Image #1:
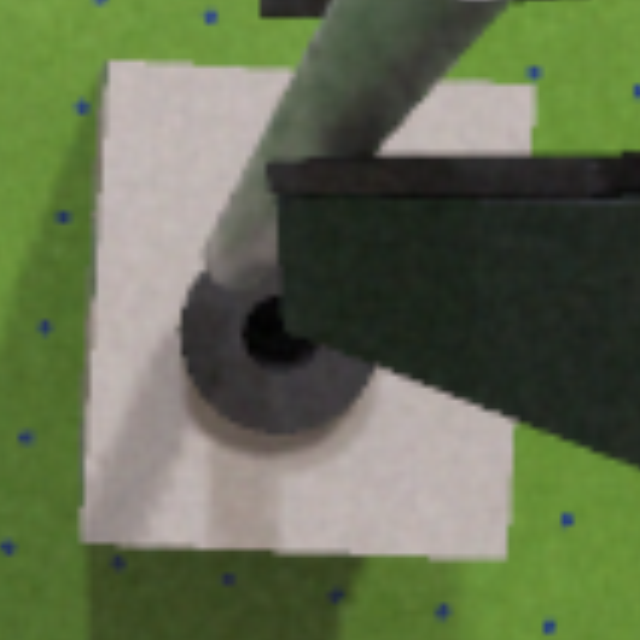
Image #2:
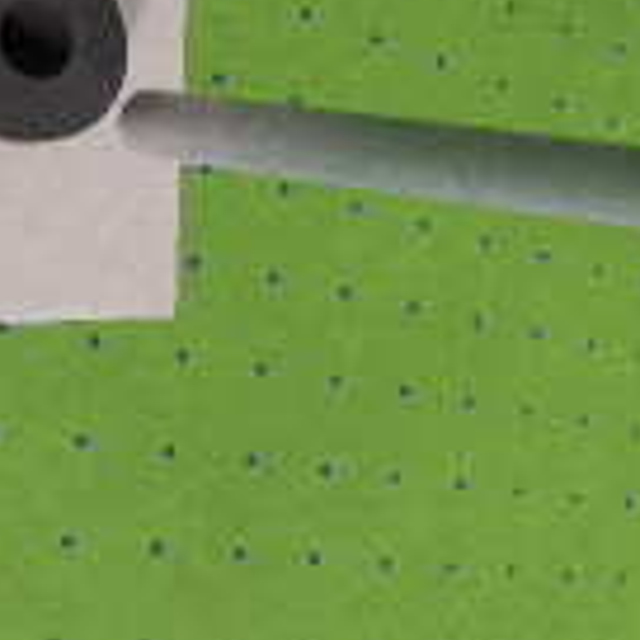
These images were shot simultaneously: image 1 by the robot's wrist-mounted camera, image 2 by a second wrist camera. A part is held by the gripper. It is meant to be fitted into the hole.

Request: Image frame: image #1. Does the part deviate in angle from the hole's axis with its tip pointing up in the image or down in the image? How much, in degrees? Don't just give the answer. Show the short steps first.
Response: Tip at (237, 255)
50 mm back along its center line: (299, 166)
If it were straight, that would be at (300, 315)
The difference has a component of 148.7 px up in the image
At about 19.53 px/mm, that's 148.7 / 19.53 = 7.6 mm
Its tail end leans asin(7.6 / 50) = 9° that way, so its tip points down in the image
So: Down, 9°
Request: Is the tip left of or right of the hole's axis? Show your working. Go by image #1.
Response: Tip at (237, 255), hole at (281, 334)
Gap along the axis ≈ 7.6 mm
Pushed straight in, it lands at (231, 248)
Its miss has a component of 50.4 px left
Scale that way ≈ 13.54 px/mm
Offset = 50.4 / 13.54 = 3.7 mm
So: Left
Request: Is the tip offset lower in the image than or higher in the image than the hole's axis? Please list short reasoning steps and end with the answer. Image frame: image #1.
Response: Tip at (237, 255), hole at (281, 334)
Gap along the axis ≈ 7.6 mm
Pushed straight in, it lands at (231, 248)
Its miss has a component of 86.2 px up in the image
Scale that way ≈ 13.54 px/mm
Offset = 86.2 / 13.54 = 6.4 mm
So: Higher
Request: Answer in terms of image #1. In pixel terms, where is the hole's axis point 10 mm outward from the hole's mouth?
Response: (293, 347)
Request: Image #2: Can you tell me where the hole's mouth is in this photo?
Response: (36, 39)
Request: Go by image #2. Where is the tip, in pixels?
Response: (149, 122)
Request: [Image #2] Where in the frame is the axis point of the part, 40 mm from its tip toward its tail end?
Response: (554, 175)
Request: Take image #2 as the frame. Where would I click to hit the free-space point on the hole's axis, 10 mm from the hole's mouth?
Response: (122, 25)
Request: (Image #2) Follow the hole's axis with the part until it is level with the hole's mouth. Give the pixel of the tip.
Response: (84, 130)
